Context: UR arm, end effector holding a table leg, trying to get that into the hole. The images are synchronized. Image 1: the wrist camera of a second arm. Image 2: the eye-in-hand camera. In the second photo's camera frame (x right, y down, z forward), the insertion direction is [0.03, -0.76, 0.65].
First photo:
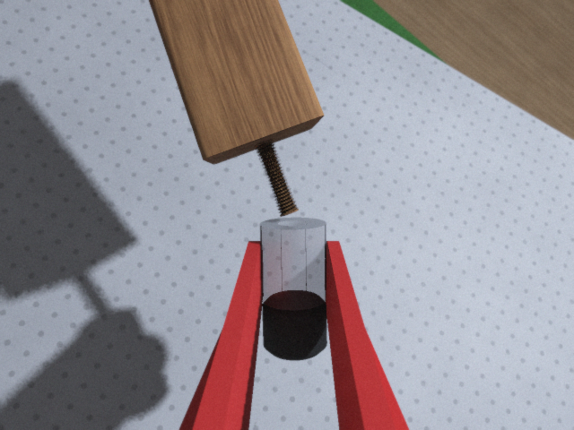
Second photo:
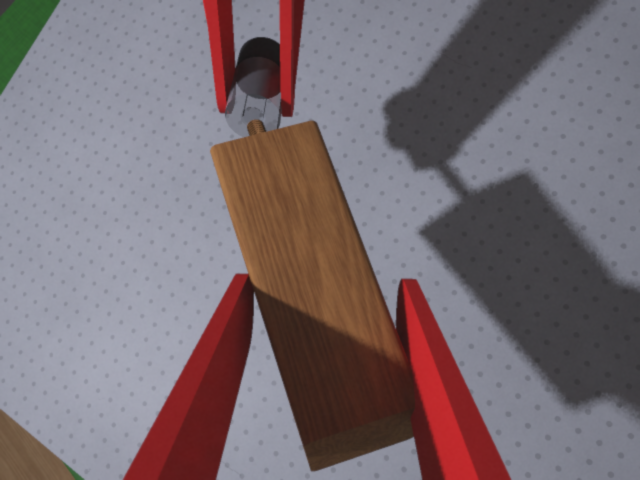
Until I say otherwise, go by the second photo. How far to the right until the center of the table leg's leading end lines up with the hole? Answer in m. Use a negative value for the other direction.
-0.001
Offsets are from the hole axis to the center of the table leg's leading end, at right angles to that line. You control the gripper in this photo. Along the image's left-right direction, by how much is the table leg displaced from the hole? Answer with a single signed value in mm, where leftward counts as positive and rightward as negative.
-1 mm
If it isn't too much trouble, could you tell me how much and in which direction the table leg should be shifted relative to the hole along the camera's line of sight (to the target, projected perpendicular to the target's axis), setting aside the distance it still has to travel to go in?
1 mm toward the camera
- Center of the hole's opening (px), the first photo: [293, 223]
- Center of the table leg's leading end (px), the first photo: [289, 213]
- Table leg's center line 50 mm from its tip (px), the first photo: [227, 45]
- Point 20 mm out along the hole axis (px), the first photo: [291, 152]
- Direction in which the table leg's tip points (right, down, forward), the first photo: [0.35, 0.94, 0.08]
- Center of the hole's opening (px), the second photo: [252, 117]
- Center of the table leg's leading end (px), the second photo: [255, 125]
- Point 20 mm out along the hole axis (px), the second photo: [245, 156]
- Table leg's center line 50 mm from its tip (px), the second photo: [294, 240]
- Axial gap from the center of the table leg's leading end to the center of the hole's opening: 0.003 m
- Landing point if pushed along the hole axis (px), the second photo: [255, 120]
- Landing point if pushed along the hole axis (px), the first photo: [289, 222]
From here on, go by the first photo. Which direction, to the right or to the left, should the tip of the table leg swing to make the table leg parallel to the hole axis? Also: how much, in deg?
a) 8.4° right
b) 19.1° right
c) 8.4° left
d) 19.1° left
d
